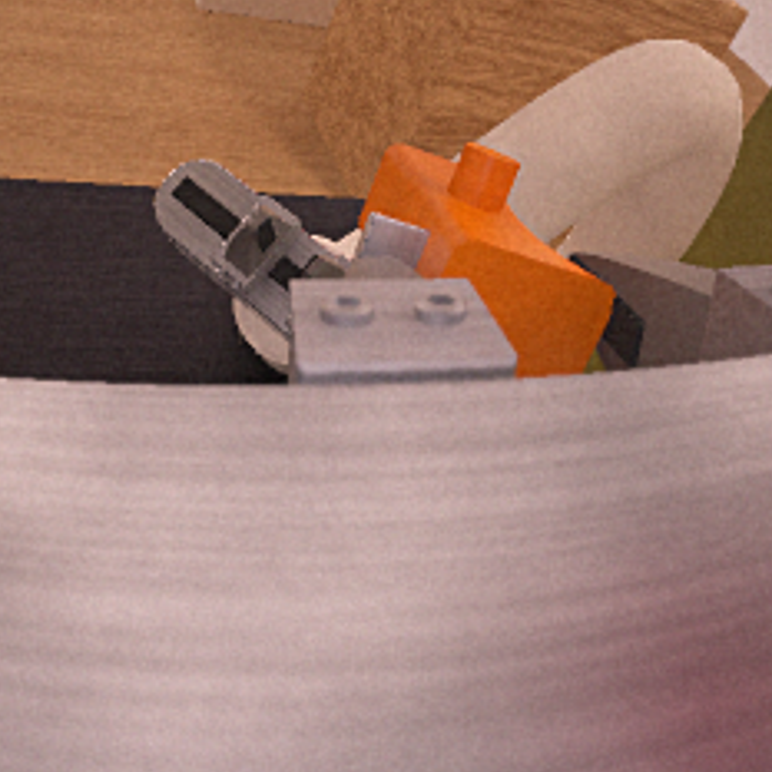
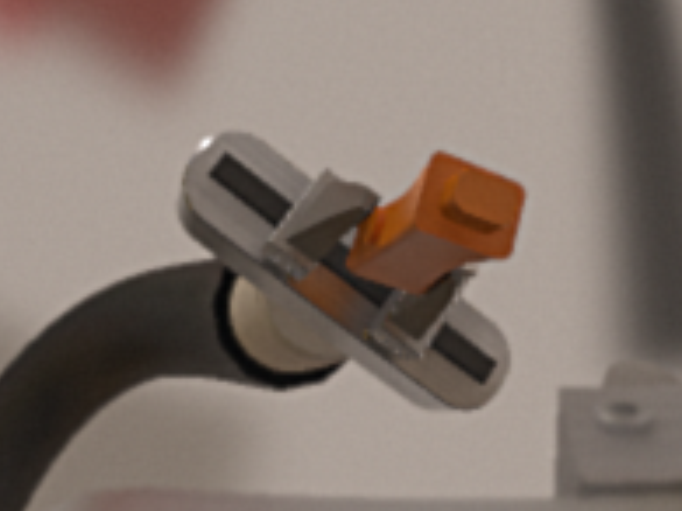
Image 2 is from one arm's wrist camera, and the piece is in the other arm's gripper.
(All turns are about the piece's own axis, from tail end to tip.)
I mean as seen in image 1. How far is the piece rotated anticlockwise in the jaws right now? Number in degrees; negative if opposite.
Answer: -19

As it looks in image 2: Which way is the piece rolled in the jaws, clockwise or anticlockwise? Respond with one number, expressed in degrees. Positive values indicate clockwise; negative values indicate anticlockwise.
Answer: -19

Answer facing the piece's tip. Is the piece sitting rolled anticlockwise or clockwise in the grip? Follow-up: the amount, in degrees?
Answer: anticlockwise, 19 deg

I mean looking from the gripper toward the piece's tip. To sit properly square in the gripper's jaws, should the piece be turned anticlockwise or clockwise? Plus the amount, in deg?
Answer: anticlockwise, 19 deg
